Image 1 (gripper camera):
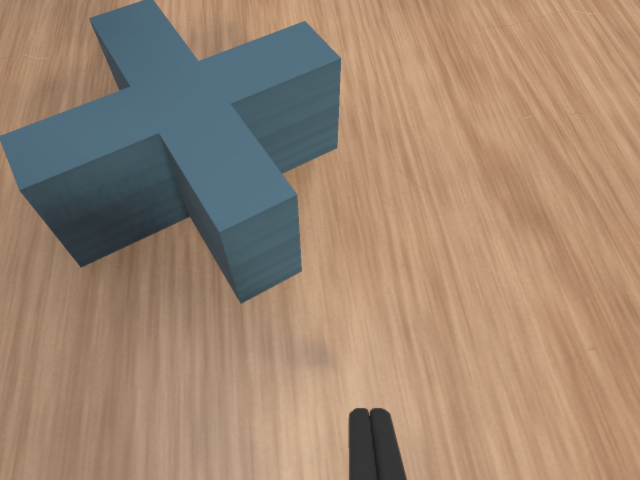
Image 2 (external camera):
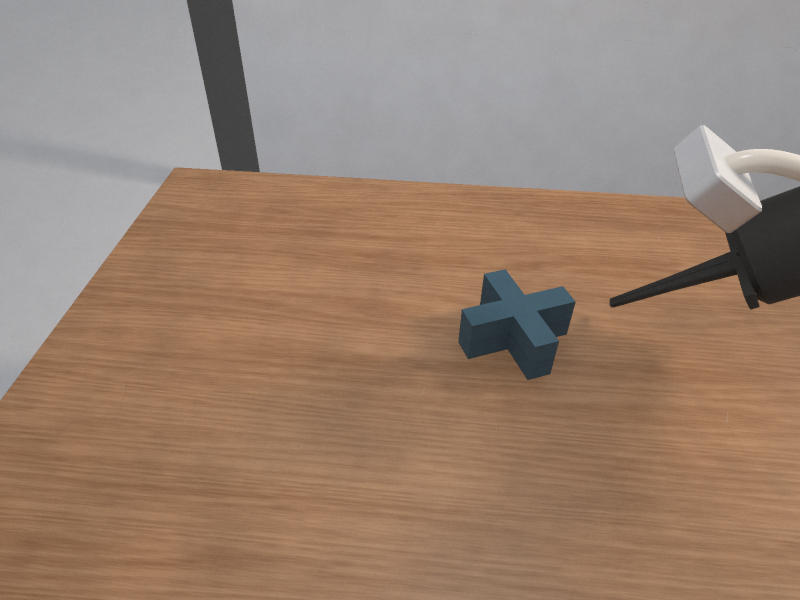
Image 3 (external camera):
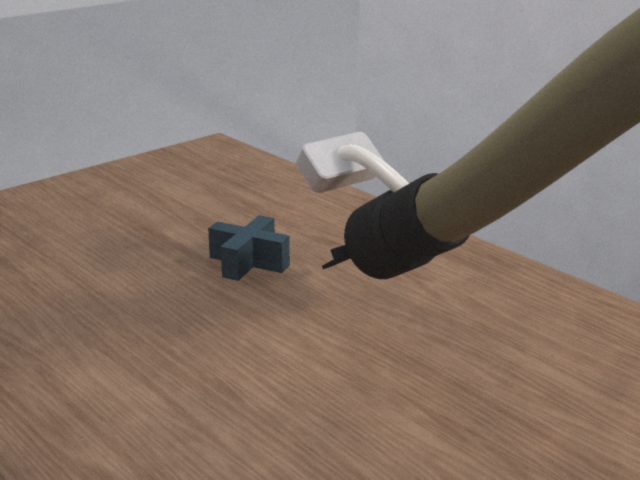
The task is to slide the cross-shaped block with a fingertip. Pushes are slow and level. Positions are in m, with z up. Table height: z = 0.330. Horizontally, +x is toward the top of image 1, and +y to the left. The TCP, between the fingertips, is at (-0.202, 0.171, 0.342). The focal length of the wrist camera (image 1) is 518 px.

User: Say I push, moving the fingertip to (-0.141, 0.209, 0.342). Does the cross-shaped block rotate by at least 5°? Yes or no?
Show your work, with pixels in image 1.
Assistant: The push goes from (369, 414) to (217, 182).
In image 1, it goes mostly up.
The center of mass is at (194, 143). Projected to the push's height, it's at (197, 156).
The push's line passes through the center of mass.
Pushing up, through the center of mass, slides it with almost no turn.
Answer: No
